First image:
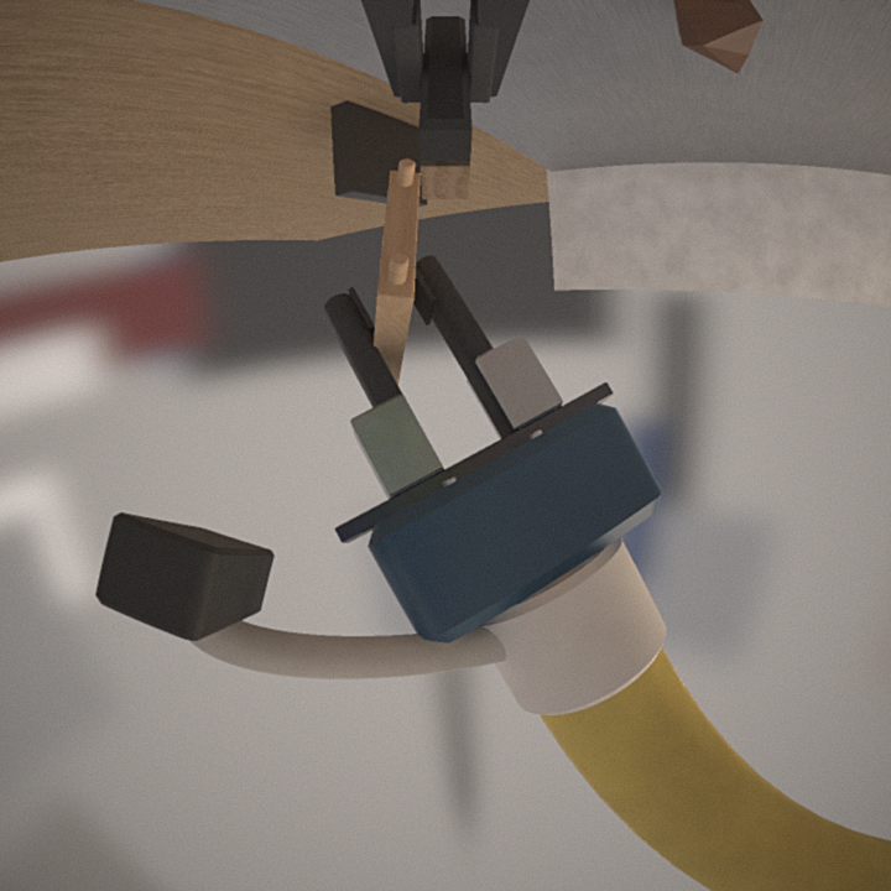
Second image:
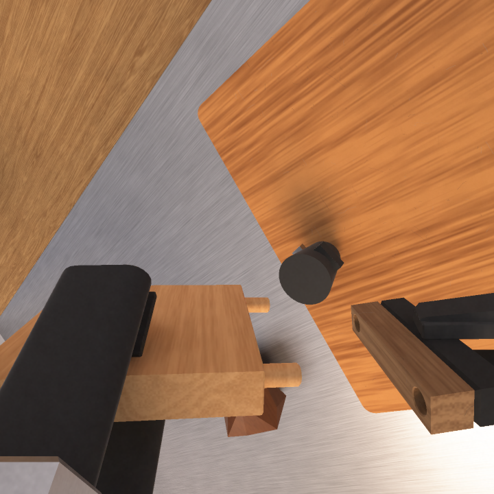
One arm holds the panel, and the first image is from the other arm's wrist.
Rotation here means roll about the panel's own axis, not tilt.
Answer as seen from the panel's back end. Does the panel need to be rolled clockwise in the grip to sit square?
yes
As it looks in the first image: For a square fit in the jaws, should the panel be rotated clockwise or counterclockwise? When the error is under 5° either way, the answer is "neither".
counterclockwise
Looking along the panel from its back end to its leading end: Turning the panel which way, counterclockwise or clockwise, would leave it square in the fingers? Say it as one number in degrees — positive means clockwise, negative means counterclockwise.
30
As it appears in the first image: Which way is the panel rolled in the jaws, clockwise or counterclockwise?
clockwise
